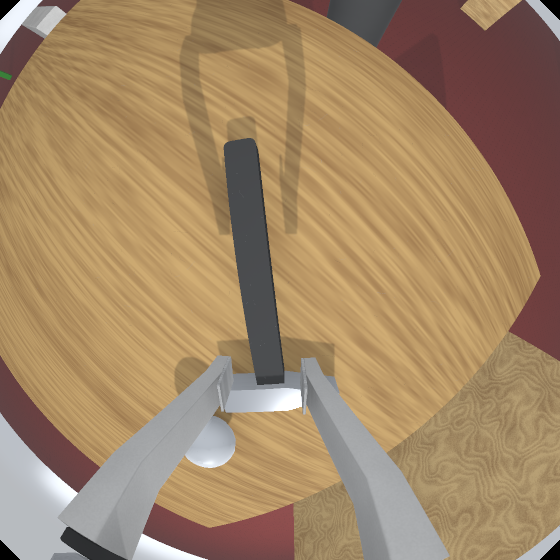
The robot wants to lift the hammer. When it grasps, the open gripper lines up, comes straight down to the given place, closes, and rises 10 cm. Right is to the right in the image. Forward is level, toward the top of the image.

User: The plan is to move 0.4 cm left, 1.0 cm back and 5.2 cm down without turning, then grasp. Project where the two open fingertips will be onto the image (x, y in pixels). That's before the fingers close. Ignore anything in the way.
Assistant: (241, 343) and (290, 344)

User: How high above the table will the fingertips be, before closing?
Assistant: 0.6 cm

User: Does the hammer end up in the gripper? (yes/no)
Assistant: yes

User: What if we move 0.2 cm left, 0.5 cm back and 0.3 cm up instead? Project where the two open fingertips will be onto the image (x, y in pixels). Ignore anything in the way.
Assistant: (228, 378) and (296, 380)

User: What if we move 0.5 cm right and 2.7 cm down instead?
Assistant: (247, 347) and (305, 348)

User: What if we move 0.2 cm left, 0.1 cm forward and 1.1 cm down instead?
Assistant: (232, 358) and (296, 359)

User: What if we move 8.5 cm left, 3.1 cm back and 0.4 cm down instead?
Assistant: (129, 387) and (174, 396)

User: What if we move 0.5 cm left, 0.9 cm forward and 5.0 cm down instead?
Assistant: (238, 322) and (289, 323)

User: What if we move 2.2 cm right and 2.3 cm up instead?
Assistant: (267, 395) and (346, 394)

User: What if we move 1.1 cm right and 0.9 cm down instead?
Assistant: (252, 362) and (317, 362)
